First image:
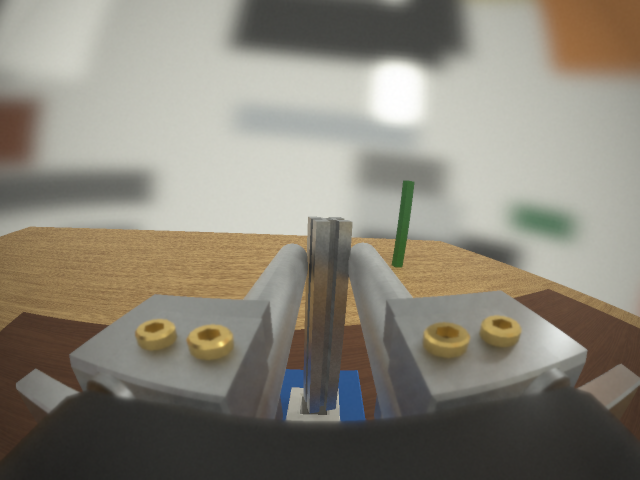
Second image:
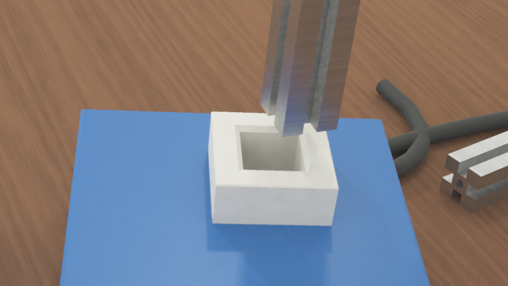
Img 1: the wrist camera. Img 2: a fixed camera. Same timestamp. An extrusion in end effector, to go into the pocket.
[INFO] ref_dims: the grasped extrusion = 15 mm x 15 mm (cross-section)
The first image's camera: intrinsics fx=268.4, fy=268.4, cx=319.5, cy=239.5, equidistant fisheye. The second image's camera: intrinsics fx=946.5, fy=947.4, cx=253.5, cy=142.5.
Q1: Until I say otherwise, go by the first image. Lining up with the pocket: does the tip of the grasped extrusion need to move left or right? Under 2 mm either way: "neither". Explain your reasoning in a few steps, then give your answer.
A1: Tip at (319, 402), pocket at (313, 403)
Gap along the axis ≈ 7.8 mm
Pushed straight in, it lands at (319, 411)
Its miss has a component of 5.0 px right
Scale that way ≈ 1.69 px/mm
Offset = 5.0 / 1.69 = 3.0 mm
Answer: left

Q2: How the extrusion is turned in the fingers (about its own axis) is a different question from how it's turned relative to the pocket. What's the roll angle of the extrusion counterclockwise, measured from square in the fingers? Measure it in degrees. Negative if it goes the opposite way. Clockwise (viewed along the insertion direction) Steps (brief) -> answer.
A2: Across its tip, its midline runs from (306, 404) to (331, 400)
Square in the fingers, that would run from (305, 401) to (332, 402)
So it's rolled about 17° counterclockwise
Answer: +17

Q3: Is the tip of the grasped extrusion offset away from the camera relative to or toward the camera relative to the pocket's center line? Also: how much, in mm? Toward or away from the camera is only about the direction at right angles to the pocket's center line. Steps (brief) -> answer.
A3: The first image: tip at (319, 402), pocket at (313, 403)
The second image: tip at (297, 116), pocket at (272, 147)
Let g be the gap along the axis, d the offset away from the first image's camera, and s the offset to the right in the first image
s ≈ 3.0 mm
In the first image it looks 0.9 mm out along the axis: 0.69 g + 0.72 d - 0.01 s = 0.9
In the second image it looks 5.4 mm across the axis (right is positive): -0.98 d - 0.21 s = 5.4
Solving: g = 7.8 mm, d = -6.2 mm
Answer: toward, 6.2 mm

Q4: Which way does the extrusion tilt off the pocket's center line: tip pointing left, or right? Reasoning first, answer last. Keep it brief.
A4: Tip at (319, 402)
50 mm back along its center line: (323, 330)
If it were straight, that would be at (319, 329)
The difference has a component of 4.1 px right
At about 2.1 px/mm, that's 4.1 / 2.1 = 2.0 mm
Its back end leans asin(2.0 / 50) = 2° that way, so its tip points left
Answer: left

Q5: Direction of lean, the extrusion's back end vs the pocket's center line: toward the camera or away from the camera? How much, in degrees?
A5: toward, 1°

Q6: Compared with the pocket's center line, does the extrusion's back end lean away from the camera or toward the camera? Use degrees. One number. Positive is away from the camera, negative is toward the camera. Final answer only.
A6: -1

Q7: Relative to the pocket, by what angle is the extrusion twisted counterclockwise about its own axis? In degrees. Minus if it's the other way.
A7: +17

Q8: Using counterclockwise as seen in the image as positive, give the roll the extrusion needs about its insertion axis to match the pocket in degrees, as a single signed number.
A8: -17
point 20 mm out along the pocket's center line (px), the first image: (313, 380)
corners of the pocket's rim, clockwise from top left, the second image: (239, 127), (299, 129), (306, 168), (243, 166)
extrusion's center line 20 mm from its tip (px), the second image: (308, 48)
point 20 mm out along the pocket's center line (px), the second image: (281, 83)
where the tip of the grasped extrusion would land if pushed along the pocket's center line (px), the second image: (294, 140)

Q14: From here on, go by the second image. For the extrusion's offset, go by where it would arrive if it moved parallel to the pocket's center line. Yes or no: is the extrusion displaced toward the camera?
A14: No

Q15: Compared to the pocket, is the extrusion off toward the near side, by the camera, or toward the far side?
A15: Toward the far side, 4.3 mm.
